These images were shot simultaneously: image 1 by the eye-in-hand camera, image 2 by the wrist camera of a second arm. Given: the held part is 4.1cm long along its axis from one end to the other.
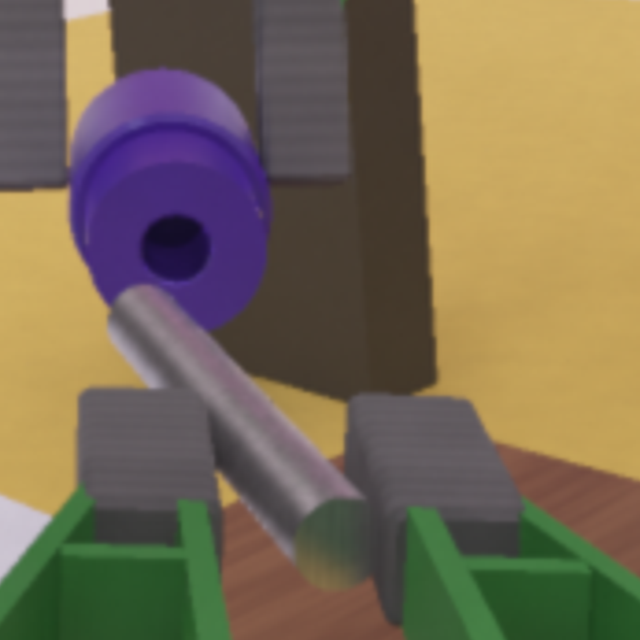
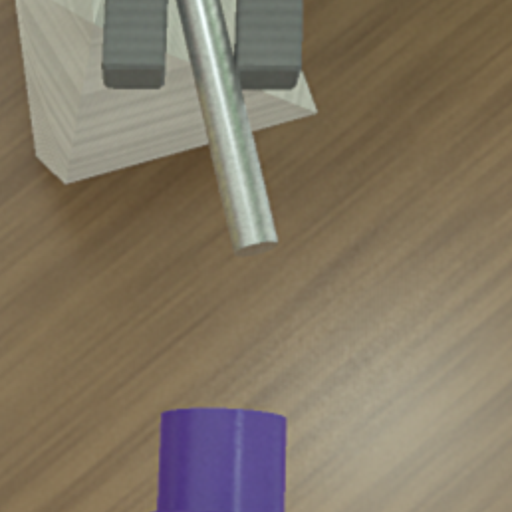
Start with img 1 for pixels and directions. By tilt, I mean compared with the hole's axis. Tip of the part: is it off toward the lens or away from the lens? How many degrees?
Toward the lens, 3°
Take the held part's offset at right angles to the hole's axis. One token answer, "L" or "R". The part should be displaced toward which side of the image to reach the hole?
R
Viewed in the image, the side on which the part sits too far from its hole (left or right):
Left
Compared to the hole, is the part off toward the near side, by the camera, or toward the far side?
Toward the near side, 1 mm.
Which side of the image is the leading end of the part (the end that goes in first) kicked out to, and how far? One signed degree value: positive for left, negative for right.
14°
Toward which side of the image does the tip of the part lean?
Left
